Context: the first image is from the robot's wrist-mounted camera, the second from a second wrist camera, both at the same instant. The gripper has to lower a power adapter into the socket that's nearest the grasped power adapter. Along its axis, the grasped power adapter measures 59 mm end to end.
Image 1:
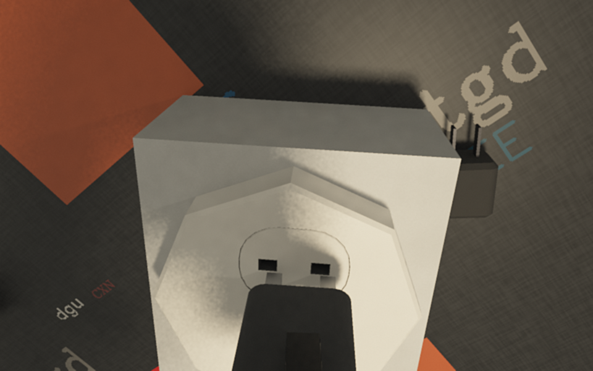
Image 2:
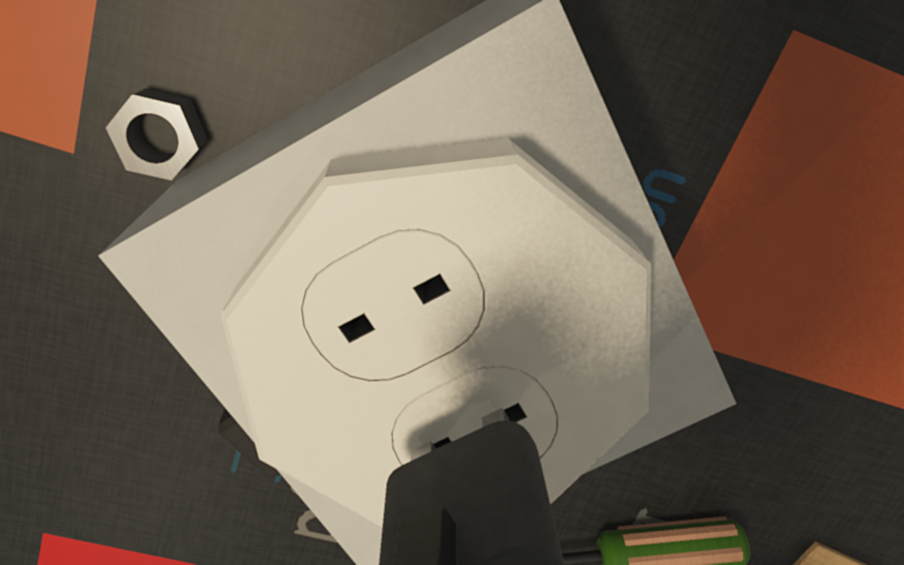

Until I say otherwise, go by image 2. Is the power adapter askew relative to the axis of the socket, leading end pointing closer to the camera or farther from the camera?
farther
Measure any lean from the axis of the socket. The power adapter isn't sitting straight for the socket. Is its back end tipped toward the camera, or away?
Toward
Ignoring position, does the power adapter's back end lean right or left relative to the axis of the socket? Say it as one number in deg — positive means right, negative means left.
-1.8
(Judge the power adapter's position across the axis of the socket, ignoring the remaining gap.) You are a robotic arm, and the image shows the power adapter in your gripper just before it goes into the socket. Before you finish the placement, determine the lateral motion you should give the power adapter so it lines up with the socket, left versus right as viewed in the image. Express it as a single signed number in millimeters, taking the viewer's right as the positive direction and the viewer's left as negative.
+4.3 mm
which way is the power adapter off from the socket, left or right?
left
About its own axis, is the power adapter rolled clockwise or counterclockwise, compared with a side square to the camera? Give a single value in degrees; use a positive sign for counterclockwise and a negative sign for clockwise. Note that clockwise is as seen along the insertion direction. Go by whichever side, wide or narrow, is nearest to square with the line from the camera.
+25.3
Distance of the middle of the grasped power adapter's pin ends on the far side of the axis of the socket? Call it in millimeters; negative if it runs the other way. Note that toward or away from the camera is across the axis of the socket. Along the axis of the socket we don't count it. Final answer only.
-2.0
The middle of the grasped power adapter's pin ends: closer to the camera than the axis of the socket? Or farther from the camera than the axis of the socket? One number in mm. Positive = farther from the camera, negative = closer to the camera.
-2.0
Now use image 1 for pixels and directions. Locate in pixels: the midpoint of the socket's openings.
(293, 267)
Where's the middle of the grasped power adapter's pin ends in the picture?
(301, 277)
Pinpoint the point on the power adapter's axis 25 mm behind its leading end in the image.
(297, 321)
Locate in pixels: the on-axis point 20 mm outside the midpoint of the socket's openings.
(290, 298)
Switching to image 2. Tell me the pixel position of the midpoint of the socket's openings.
(475, 432)
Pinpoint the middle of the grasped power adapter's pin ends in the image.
(459, 433)
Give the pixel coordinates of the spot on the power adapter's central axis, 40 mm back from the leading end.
(465, 538)
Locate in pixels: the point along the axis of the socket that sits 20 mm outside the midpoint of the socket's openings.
(482, 481)
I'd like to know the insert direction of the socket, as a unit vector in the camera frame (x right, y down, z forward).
[-0.06, -0.41, 0.91]
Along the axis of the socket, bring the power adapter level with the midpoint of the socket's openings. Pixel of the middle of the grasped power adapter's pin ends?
(458, 429)
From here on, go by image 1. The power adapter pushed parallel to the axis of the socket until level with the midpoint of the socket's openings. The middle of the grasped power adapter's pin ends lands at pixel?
(301, 274)
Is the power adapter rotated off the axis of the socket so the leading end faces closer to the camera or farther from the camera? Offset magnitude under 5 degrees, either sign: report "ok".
ok
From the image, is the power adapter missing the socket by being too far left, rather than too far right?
No
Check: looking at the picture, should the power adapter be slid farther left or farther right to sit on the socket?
Farther left
